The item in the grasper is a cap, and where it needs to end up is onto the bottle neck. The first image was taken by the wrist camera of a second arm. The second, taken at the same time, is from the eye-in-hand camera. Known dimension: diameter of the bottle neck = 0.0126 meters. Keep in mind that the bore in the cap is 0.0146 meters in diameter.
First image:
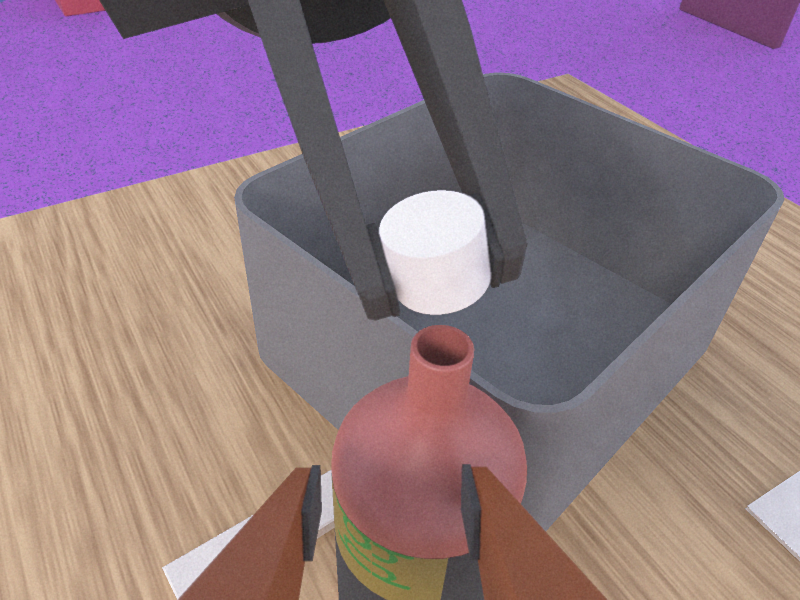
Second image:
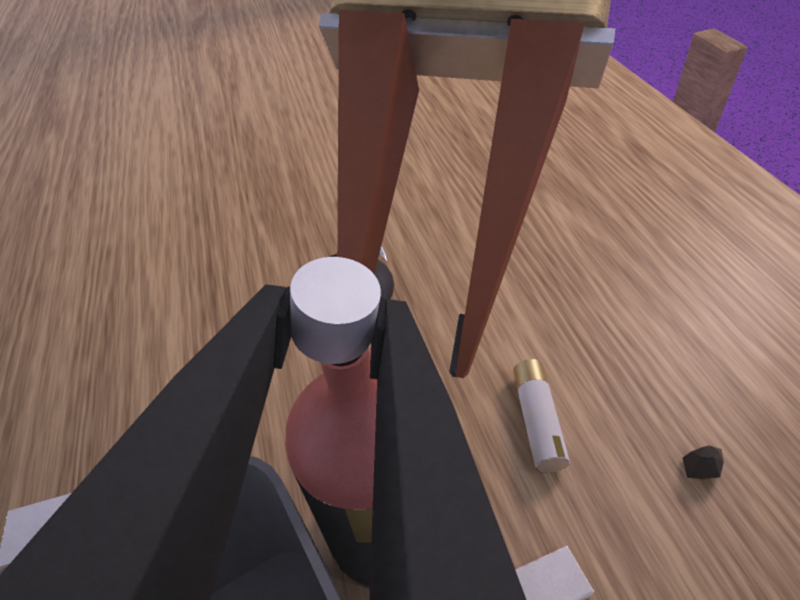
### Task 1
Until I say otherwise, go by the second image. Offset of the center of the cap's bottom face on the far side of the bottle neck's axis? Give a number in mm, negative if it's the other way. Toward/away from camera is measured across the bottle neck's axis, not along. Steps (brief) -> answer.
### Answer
The second image: lower end at (332, 330), bottle neck at (343, 349)
The first image: lower end at (441, 280), bottle neck at (442, 346)
Let g be the gap along the axis, d the offset away from the second image's camera, and s the offset to the right in the second image
s ≈ -1.4 mm
In the second image it looks 4.7 mm out along the axis: 0.63 g + 0.78 d + 0.01 s = 4.7
In the first image it looks 12.5 mm out along the axis: 0.69 g - 0.58 d - 0.44 s = 12.5
Solving: g = 13.3 mm, d = -4.7 mm
Final answer: -4.7
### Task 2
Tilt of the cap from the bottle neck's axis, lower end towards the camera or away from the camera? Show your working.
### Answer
Lower end at (332, 330)
10 mm back along its center line: (334, 301)
If it were straight, that would be at (324, 300)
The difference has a component of 2.7 px towards the camera
At about 3.41 px/mm, that's 2.7 / 3.41 = 0.8 mm
Its upper end leans asin(0.8 / 10) = 5° that way, so its lower end points away from the camera
Final answer: away
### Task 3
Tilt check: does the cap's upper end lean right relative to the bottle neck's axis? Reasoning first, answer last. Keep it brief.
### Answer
Lower end at (332, 330)
10 mm back along its center line: (334, 301)
If it were straight, that would be at (324, 300)
The difference has a component of 9.7 px right
At about 4.76 px/mm, that's 9.7 / 4.76 = 2.0 mm
Its upper end leans asin(2.0 / 10) = 12° that way, so its lower end points left
Final answer: yes
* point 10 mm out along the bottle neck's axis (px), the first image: (447, 310)
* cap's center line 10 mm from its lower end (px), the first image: (434, 240)
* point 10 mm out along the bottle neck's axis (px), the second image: (337, 323)
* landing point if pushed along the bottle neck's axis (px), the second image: (341, 365)
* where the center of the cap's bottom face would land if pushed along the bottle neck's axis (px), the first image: (436, 329)
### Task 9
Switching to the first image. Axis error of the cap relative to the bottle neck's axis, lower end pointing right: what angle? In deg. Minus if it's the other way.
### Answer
12
